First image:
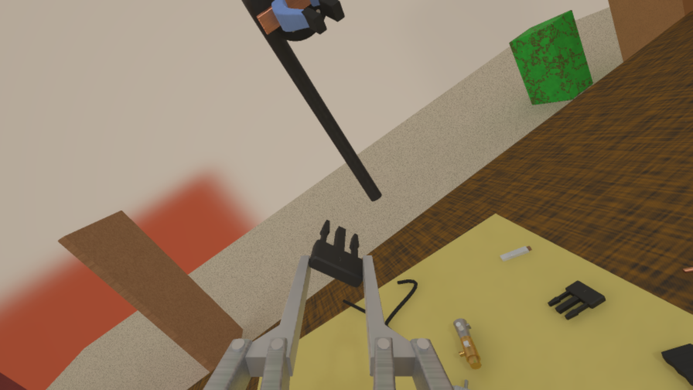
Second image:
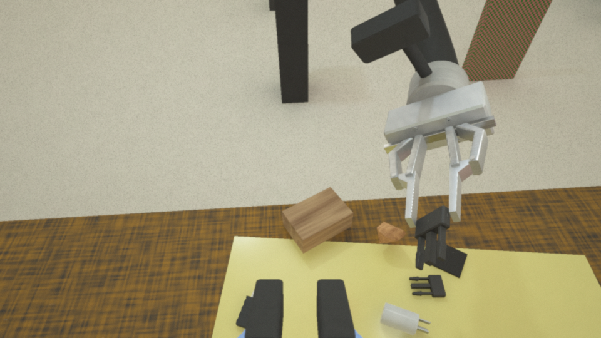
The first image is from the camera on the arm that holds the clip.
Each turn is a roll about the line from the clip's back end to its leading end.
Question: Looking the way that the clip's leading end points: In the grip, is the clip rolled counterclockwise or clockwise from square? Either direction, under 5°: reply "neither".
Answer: clockwise

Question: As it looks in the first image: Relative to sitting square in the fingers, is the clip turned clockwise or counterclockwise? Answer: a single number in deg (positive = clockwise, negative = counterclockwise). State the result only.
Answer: 29

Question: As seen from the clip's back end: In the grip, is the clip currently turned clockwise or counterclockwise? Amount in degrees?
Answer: clockwise, 29°

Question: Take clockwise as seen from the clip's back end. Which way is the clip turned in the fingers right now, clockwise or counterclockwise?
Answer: clockwise

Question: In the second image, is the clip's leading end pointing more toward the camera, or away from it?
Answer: toward
